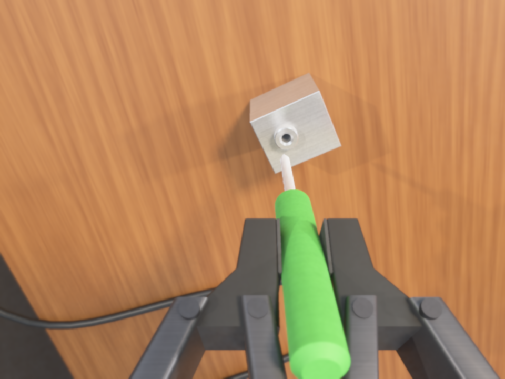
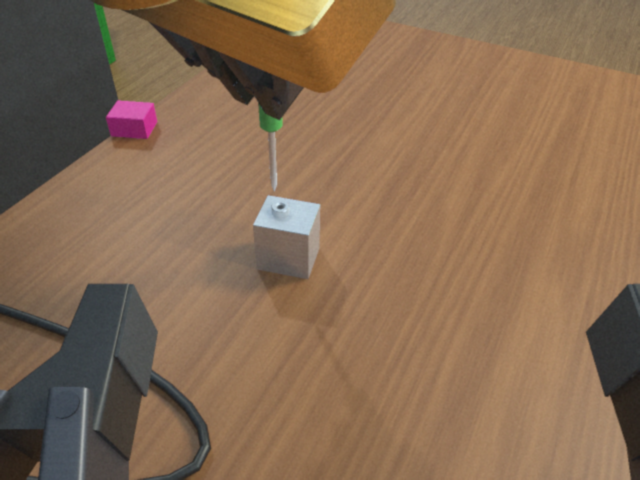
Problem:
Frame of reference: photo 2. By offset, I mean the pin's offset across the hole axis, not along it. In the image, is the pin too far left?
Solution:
Yes
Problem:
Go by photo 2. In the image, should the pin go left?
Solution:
No
